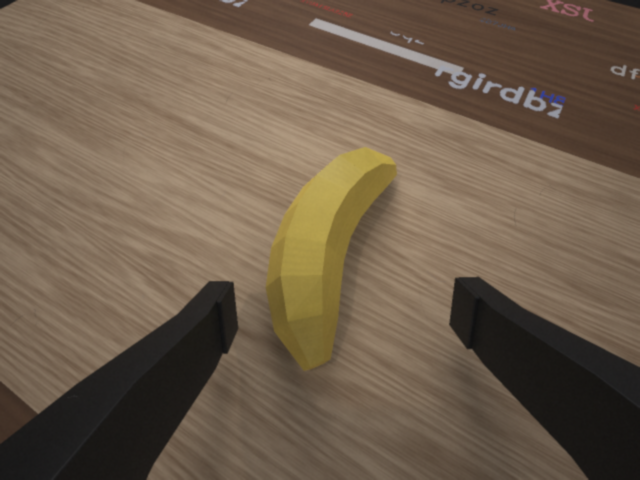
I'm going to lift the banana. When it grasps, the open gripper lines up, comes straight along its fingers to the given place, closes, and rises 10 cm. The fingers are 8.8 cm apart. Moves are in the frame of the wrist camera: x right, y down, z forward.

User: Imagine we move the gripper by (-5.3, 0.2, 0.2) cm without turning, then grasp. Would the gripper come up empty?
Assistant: Yes

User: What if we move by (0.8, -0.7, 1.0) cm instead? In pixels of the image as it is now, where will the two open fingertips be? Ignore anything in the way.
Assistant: (260, 284) and (460, 280)

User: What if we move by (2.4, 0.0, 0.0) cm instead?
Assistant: (294, 305) and (509, 301)
